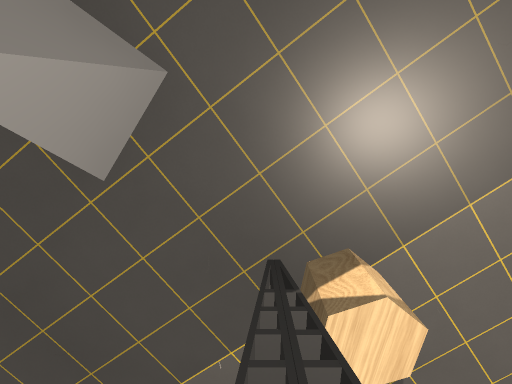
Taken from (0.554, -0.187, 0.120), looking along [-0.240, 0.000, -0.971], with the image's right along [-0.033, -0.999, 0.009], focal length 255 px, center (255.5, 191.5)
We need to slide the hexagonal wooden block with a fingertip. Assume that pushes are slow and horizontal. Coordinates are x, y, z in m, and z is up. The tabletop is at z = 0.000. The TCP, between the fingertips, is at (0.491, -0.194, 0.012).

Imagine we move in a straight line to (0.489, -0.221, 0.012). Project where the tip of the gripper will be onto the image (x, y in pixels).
(331, 268)

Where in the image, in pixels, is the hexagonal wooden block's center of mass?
(351, 311)

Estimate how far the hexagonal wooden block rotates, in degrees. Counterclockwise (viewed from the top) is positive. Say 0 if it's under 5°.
-24

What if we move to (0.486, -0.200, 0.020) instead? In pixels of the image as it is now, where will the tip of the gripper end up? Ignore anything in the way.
(289, 286)

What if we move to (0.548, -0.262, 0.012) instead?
(433, 137)
